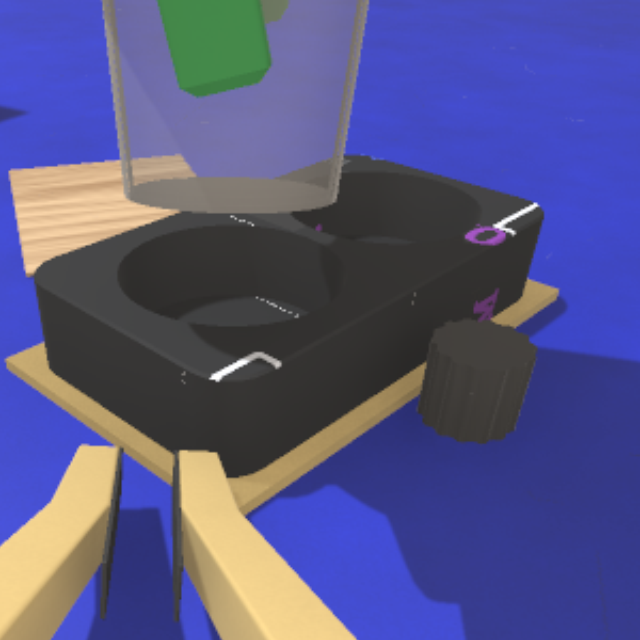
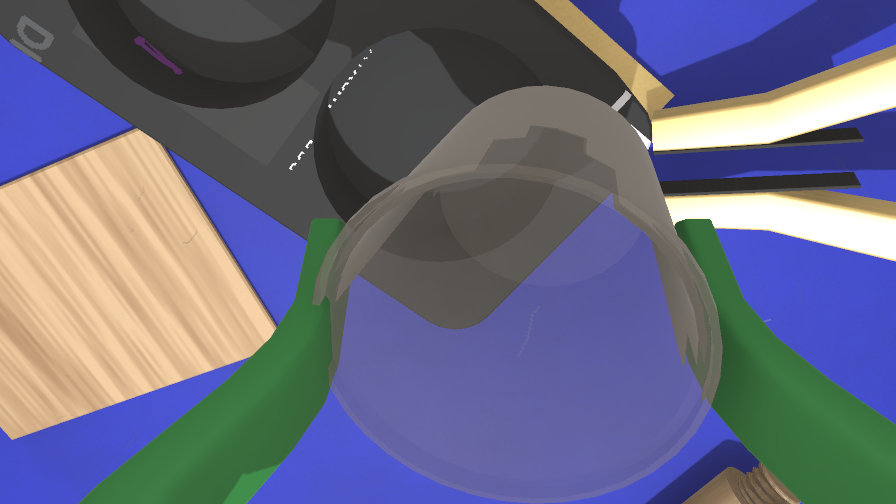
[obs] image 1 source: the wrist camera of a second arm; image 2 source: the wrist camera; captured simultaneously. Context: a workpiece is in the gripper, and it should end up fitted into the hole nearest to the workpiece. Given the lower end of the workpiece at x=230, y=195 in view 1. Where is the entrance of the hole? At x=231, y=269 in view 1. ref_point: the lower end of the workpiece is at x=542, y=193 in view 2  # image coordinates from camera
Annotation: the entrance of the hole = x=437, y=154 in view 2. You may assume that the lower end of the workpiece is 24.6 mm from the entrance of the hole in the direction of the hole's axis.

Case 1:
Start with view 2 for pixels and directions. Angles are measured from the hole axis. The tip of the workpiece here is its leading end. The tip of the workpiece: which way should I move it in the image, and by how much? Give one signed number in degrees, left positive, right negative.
11.7°
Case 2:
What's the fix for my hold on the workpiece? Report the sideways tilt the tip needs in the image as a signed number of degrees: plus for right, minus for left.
-11.7°
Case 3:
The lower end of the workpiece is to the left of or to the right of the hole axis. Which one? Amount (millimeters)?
Right, 20 mm
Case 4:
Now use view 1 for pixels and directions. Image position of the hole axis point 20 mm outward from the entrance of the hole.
x=232, y=183
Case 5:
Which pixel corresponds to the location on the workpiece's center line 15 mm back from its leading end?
x=232, y=109
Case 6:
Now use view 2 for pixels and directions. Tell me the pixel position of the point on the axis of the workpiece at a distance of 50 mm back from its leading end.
x=505, y=355
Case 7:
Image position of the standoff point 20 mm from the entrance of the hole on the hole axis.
x=435, y=192
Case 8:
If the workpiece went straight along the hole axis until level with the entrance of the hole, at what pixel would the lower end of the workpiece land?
x=529, y=146
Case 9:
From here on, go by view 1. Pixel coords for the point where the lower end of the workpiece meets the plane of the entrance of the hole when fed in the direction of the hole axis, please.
x=229, y=310
